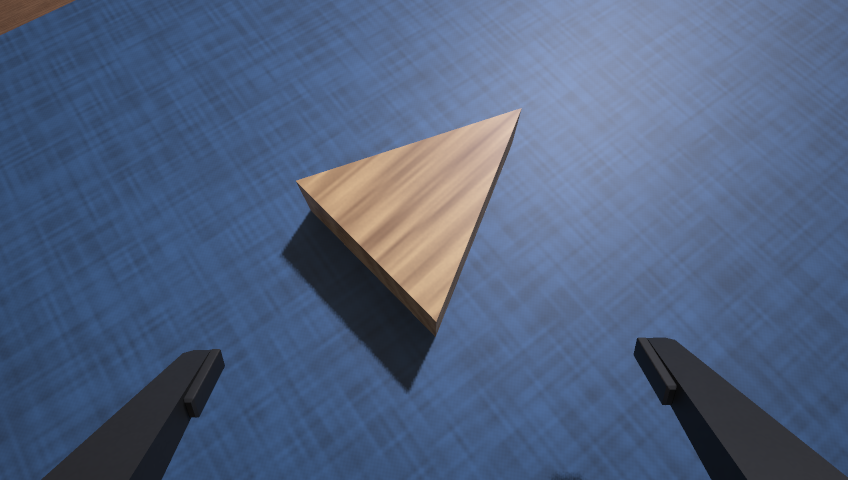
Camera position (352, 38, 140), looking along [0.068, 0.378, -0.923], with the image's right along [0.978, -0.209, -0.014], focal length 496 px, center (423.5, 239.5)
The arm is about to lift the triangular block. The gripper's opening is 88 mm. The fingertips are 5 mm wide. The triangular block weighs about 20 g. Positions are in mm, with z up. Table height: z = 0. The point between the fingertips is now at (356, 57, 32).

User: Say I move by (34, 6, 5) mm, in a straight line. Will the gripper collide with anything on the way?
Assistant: No.
